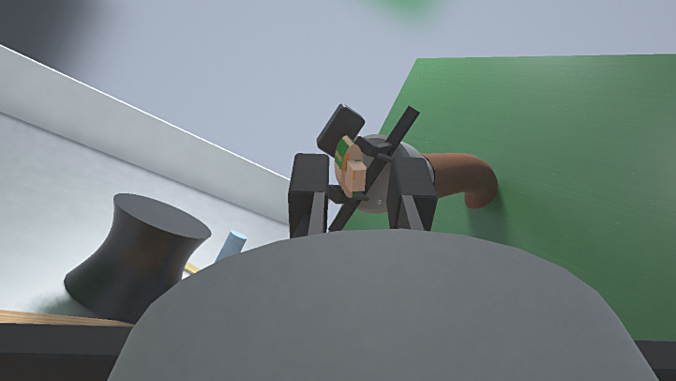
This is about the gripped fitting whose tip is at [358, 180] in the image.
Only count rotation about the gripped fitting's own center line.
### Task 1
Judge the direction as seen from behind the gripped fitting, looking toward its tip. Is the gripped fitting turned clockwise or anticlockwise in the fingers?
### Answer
Clockwise

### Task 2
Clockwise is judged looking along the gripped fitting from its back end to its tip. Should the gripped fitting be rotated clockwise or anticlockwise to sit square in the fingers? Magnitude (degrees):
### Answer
30.4° anticlockwise

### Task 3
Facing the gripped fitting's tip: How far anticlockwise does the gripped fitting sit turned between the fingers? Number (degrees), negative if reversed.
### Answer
30.4

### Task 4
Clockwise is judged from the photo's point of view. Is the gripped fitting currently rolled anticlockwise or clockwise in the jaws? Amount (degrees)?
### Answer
30.4° anticlockwise
